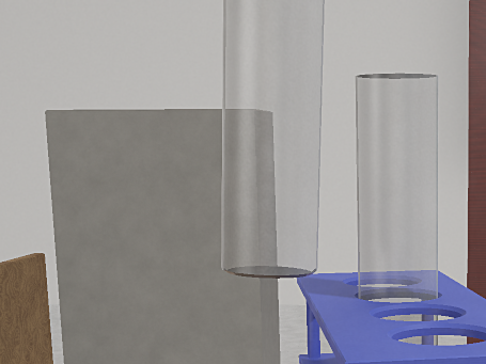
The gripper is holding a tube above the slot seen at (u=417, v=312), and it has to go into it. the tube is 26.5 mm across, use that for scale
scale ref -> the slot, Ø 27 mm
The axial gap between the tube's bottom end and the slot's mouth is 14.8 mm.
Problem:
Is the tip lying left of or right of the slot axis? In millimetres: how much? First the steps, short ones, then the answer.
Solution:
Tip at (269, 271), slot at (417, 312)
Gap along the axis ≈ 14.8 mm
Pushed straight in, it lands at (271, 324)
Its miss has a component of 146.2 px left
Scale that way ≈ 3.45 px/mm
Offset = 146.2 / 3.45 = 42.4 mm
Answer: 42.4 mm left

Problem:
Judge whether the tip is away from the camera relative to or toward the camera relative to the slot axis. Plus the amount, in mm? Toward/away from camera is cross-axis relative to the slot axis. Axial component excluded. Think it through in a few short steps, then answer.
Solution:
Tip at (269, 271), slot at (417, 312)
Gap along the axis ≈ 14.8 mm
Pushed straight in, it lands at (271, 324)
Its miss has a component of 9.6 px toward the camera
Scale that way ≈ 0.64 px/mm
Offset = 9.6 / 0.64 = 15.0 mm
Answer: 15.0 mm toward

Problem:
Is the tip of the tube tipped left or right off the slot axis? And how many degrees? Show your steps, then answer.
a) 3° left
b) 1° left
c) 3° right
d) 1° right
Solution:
Tip at (269, 271)
50 mm back along its center line: (272, 87)
If it were straight, that would be at (263, 87)
The difference has a component of 9.1 px right
At about 3.75 px/mm, that's 9.1 / 3.75 = 2.4 mm
Its rear end leans asin(2.4 / 50) = 3° that way, so its tip points left
Answer: a

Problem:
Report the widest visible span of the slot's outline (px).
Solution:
90

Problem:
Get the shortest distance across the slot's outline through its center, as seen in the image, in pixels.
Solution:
16

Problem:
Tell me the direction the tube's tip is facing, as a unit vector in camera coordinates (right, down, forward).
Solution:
[-0.04, 0.98, 0.19]

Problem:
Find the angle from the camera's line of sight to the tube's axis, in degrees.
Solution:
82

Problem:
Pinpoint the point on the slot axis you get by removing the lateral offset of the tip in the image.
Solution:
(417, 262)
